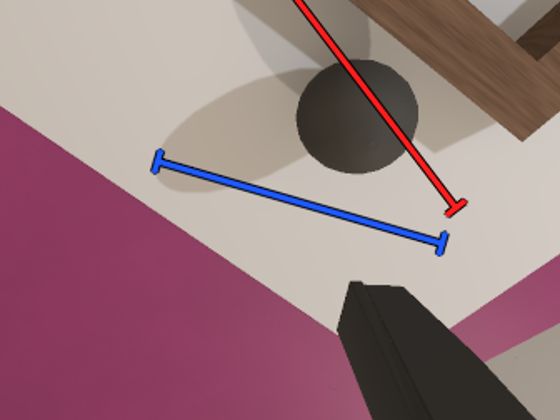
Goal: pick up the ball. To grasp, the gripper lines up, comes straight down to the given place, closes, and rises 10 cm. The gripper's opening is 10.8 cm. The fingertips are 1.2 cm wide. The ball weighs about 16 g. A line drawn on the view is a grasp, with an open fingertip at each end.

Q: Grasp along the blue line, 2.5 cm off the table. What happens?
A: The fingers miss it, and close on air.
